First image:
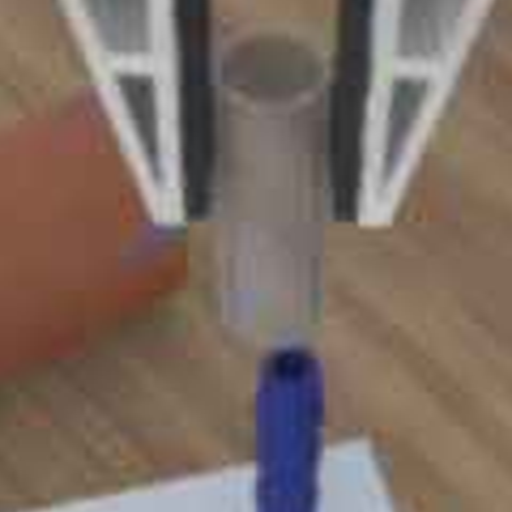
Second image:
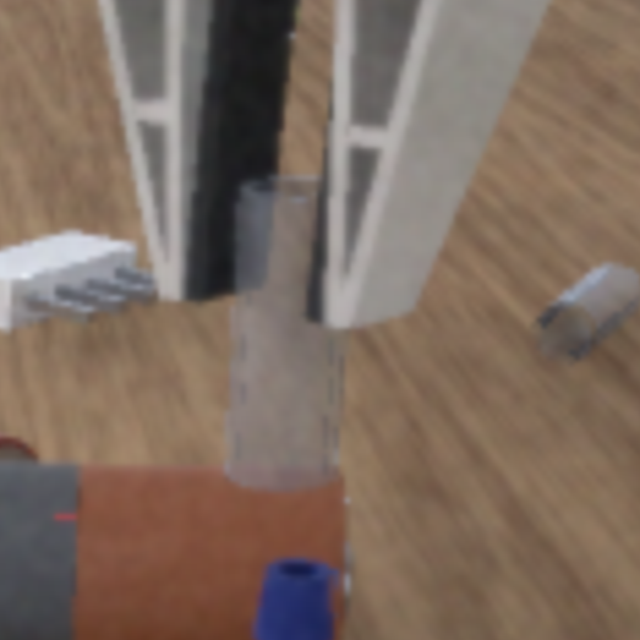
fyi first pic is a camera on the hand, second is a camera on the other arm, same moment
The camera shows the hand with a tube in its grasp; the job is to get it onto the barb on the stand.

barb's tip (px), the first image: (291, 366)
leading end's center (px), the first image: (275, 311)
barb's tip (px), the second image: (298, 569)
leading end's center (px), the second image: (280, 476)

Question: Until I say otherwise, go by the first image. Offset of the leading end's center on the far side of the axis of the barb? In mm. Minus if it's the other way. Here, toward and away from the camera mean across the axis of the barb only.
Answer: -1.4

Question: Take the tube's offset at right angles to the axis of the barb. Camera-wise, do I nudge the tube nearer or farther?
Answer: farther

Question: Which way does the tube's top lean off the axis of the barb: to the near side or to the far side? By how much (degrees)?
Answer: far side, 2 degrees
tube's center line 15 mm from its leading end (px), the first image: (273, 184)
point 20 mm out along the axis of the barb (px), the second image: (312, 365)
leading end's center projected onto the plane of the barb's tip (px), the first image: (273, 377)
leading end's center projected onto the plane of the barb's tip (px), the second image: (274, 570)
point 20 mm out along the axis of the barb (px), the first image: (296, 216)
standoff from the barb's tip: 9.4 mm
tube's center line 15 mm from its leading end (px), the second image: (290, 316)

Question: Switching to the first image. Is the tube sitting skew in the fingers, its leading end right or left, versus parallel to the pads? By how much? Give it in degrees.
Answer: right, 1 degree

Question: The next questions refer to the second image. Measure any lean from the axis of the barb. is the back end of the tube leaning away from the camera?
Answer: yes

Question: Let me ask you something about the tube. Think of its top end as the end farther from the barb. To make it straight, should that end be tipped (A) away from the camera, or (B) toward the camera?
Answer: B
